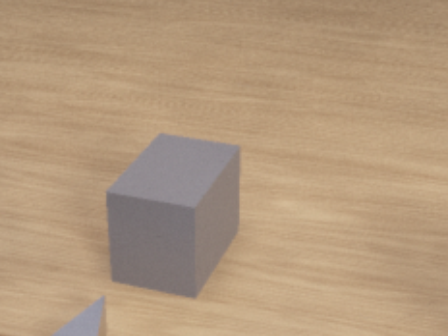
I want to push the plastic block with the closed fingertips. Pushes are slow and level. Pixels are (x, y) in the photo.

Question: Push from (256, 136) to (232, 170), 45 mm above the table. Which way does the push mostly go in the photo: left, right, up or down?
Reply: down

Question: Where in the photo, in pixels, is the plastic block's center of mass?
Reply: (177, 212)

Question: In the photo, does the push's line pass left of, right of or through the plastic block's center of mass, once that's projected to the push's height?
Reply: Right of it

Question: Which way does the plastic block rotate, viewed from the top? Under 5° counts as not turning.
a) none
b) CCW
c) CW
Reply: c
